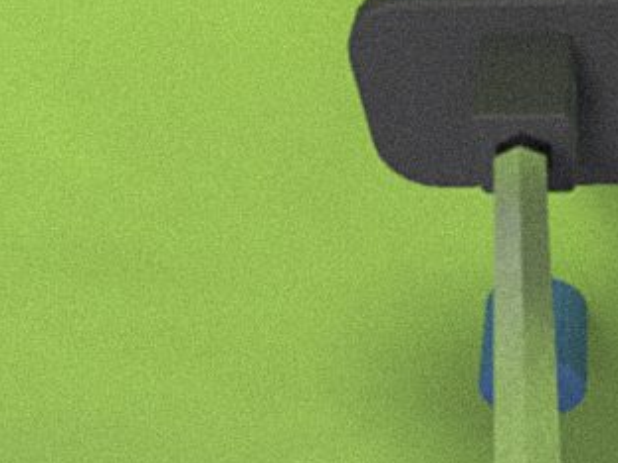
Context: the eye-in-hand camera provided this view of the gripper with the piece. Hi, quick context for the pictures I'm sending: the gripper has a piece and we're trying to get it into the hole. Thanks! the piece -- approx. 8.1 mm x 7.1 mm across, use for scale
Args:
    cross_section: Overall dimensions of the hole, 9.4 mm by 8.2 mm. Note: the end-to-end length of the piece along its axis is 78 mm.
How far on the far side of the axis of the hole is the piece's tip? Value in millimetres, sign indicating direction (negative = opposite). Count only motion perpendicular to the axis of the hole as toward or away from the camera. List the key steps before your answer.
Leading end at [520, 168], hole at [524, 157]
Gap along the axis ≈ 8.1 mm
Pushed straight in, it lands at [523, 128]
Its miss has a component of 28.3 px towards the camera
Scale that way ≈ 5.07 px/mm
Offset = 28.3 / 5.07 = 5.6 mm
So: -5.6
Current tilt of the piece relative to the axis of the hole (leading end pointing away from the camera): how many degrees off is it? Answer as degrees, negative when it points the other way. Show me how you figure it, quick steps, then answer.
Leading end at [520, 168]
30 mm back along its center line: [525, 342]
If it were straight, that would be at [507, 344]
The difference has a component of 1.9 px towards the camera
At about 4.83 px/mm, that's 1.9 / 4.83 = 0.4 mm
Its tail end leans asin(0.4 / 30) = 1° that way, so its leading end points away from the camera
So: 1
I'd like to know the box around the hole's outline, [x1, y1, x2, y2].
[495, 135, 552, 178]
